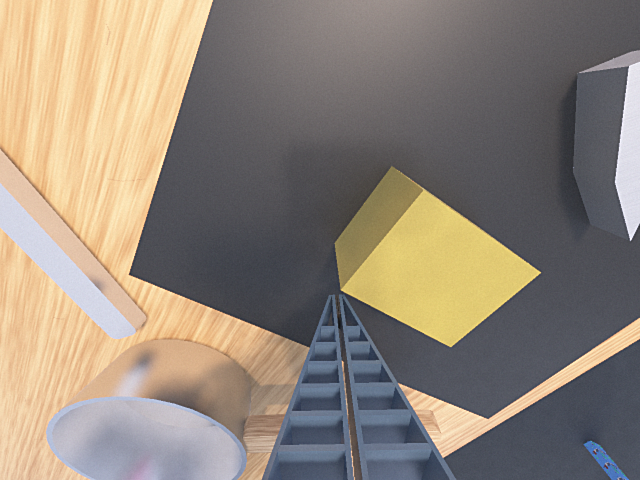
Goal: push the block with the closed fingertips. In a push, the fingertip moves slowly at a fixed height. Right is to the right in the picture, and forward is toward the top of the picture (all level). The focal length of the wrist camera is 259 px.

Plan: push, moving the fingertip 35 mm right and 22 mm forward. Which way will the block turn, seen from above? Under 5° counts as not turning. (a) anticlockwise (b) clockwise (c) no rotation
c

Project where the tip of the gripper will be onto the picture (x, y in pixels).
[402, 269]

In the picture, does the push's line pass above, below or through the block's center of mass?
Through it
